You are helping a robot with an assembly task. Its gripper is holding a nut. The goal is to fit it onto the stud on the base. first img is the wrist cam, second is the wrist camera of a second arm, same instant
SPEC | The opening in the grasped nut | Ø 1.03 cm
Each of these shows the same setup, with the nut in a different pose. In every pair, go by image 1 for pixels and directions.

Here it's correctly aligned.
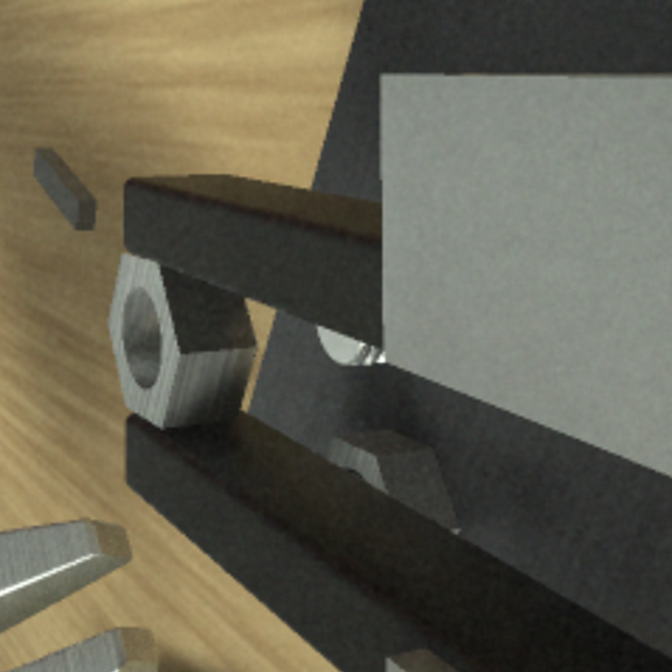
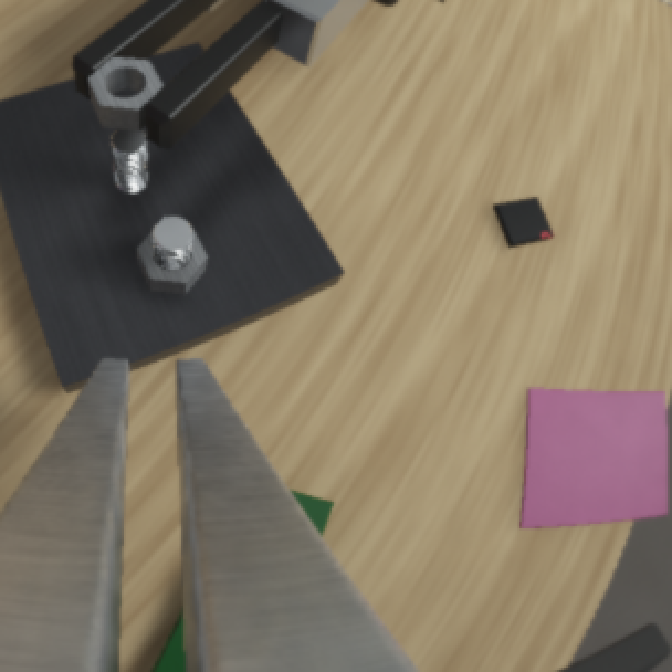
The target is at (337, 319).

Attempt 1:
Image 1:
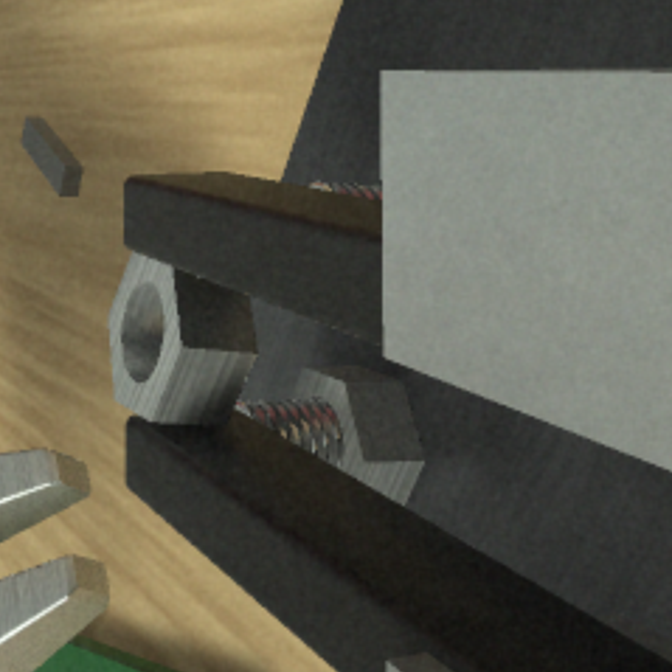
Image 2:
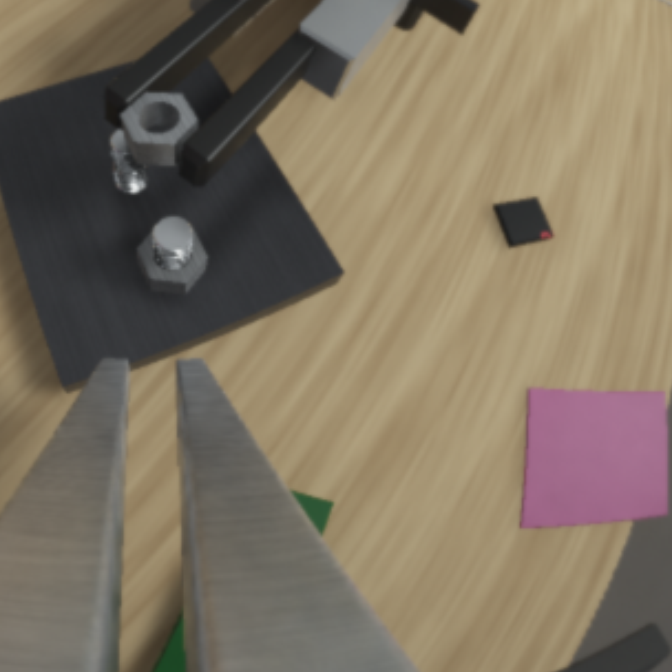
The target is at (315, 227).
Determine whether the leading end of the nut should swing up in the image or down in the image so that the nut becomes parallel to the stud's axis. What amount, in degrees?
Up, 5°
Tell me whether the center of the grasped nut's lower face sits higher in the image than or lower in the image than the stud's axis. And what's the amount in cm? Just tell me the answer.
Lower, 1.15 cm
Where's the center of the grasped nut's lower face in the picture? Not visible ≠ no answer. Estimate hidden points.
(216, 337)

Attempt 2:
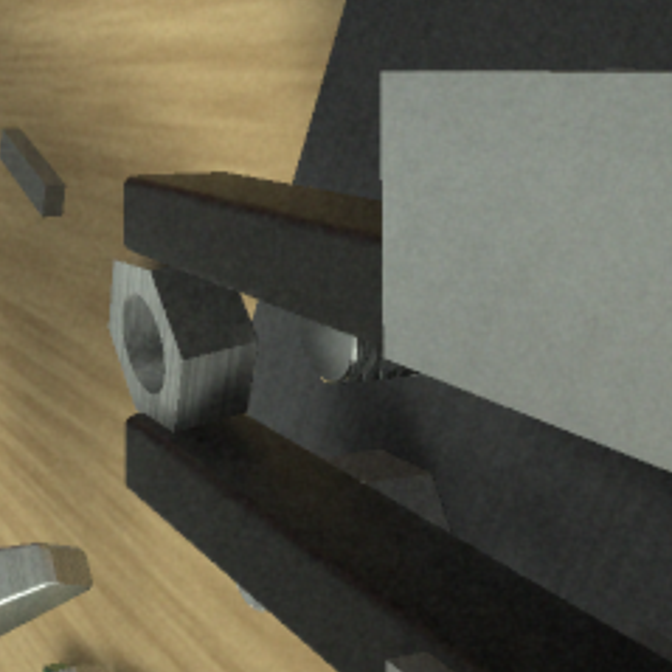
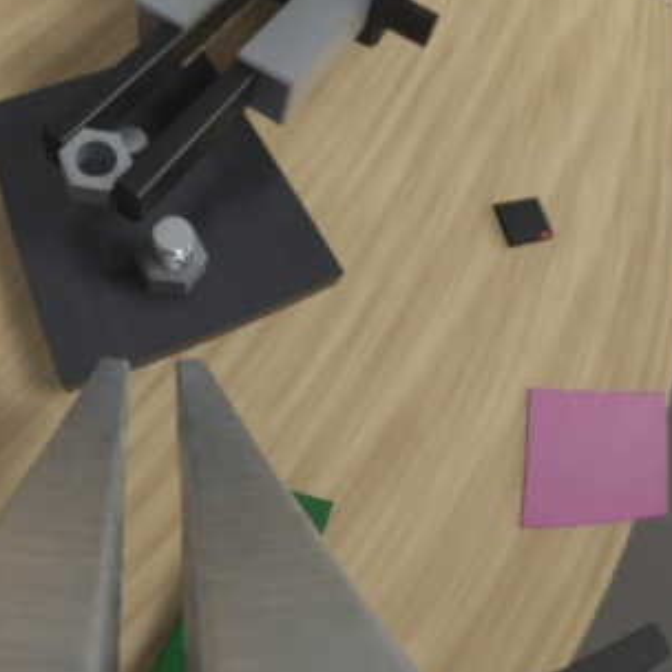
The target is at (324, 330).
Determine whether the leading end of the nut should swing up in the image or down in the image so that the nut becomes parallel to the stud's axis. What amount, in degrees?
Down, 8°
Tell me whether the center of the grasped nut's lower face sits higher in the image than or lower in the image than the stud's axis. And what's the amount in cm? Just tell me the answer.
Higher, 0.15 cm
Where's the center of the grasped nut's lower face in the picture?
(216, 324)

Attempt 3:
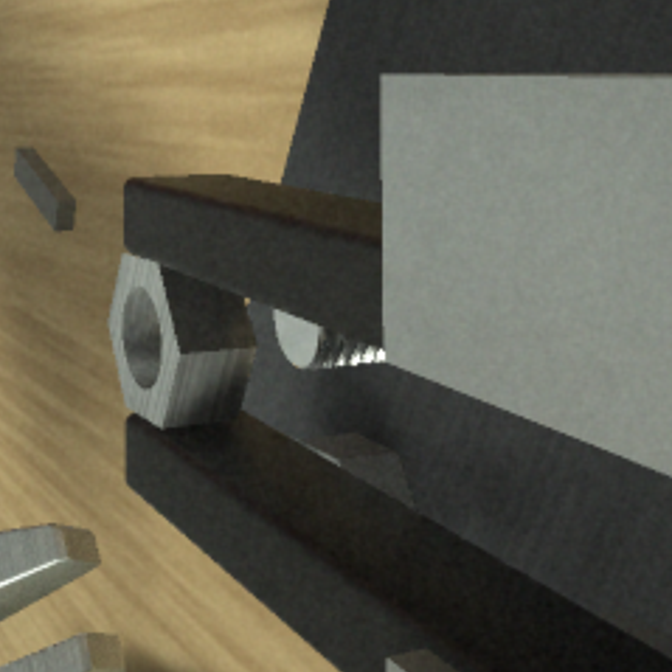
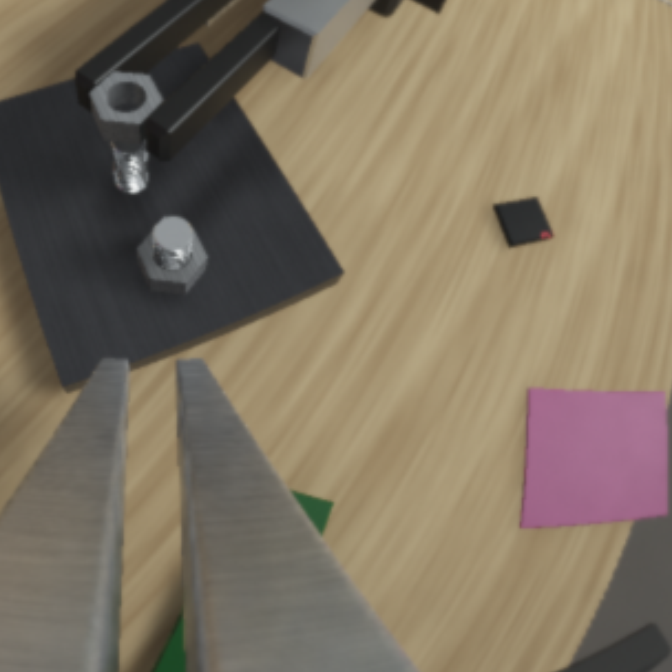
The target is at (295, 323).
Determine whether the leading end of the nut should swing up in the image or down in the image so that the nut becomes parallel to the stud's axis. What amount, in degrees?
0°
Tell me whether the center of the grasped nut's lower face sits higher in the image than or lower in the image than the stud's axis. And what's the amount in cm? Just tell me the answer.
0.00 cm
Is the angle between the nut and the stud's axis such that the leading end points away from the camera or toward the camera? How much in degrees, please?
0°
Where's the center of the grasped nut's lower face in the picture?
(216, 330)
